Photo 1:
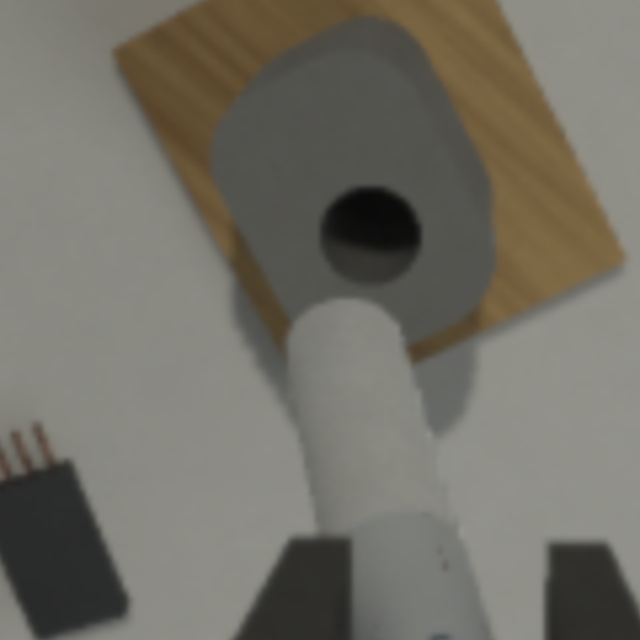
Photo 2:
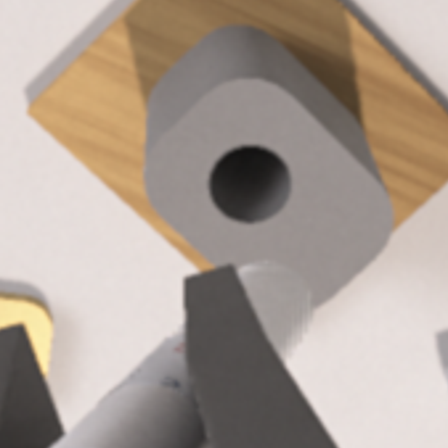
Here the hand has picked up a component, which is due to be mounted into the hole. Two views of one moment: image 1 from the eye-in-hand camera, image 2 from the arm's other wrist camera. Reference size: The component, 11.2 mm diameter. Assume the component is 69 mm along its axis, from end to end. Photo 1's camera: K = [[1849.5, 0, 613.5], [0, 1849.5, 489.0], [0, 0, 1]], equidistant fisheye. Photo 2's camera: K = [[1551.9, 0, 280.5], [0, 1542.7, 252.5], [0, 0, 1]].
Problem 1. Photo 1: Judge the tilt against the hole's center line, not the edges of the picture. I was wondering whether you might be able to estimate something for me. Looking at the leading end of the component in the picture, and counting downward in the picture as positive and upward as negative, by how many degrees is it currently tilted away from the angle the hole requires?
-14°
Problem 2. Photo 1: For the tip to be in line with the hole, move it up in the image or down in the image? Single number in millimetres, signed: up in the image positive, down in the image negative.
0
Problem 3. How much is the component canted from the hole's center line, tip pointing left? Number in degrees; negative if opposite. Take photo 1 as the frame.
11
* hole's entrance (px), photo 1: [370, 235]
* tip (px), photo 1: [342, 345]
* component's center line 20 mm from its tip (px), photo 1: [371, 464]
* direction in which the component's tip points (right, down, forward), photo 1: [-0.24, -0.57, 0.79]
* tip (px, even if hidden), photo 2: [268, 306]
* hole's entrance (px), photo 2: [250, 184]
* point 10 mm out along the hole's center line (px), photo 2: [253, 207]
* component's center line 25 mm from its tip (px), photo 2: [220, 362]
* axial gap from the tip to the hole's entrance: 44 mm
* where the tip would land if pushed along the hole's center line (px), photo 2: [250, 184]
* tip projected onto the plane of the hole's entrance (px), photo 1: [370, 235]
